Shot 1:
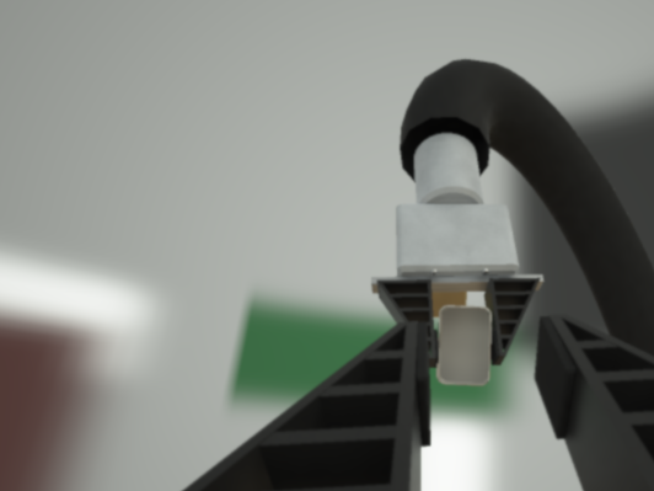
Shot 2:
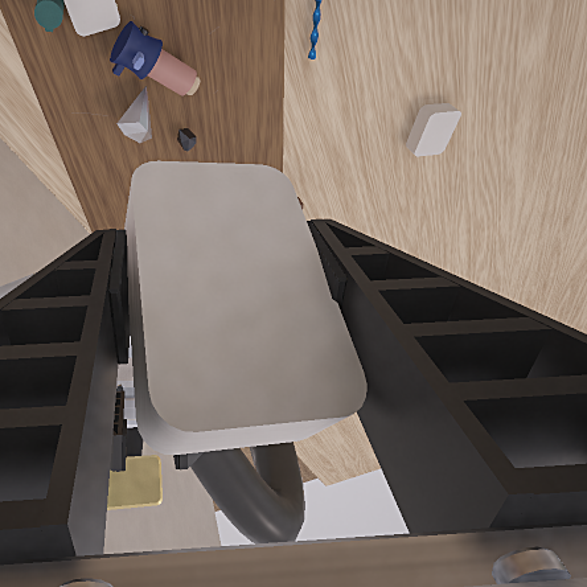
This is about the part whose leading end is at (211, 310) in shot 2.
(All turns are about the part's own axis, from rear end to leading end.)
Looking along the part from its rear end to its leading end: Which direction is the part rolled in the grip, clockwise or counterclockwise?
counterclockwise
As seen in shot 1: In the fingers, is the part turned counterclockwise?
no
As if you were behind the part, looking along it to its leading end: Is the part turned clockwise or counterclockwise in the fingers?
counterclockwise
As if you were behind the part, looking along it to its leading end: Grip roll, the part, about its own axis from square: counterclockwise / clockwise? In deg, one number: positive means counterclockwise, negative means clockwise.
+4.1
